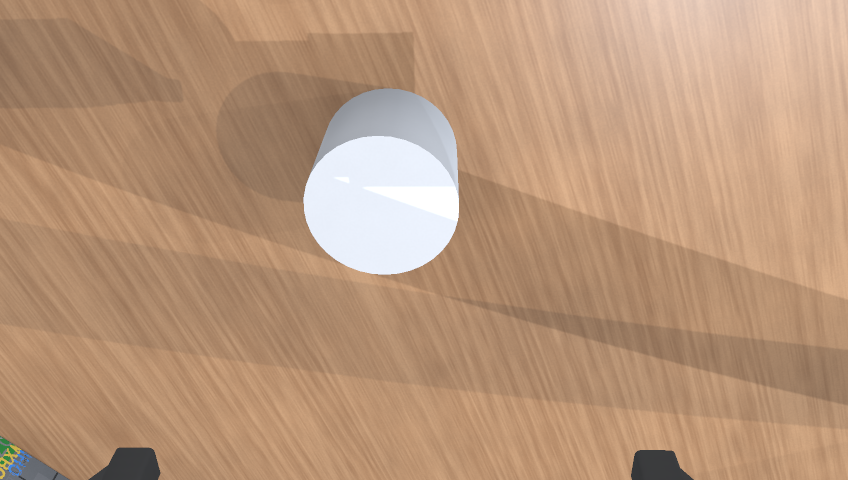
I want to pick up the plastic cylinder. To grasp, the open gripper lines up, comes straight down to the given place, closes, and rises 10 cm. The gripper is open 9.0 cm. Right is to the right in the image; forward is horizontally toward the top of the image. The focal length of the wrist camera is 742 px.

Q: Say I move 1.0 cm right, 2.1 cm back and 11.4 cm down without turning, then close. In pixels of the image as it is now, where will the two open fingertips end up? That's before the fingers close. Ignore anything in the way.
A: (312, 252) and (579, 251)

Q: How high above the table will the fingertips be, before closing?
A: 4.2 cm

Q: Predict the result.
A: A finger catches its edge, and pushes it aside.
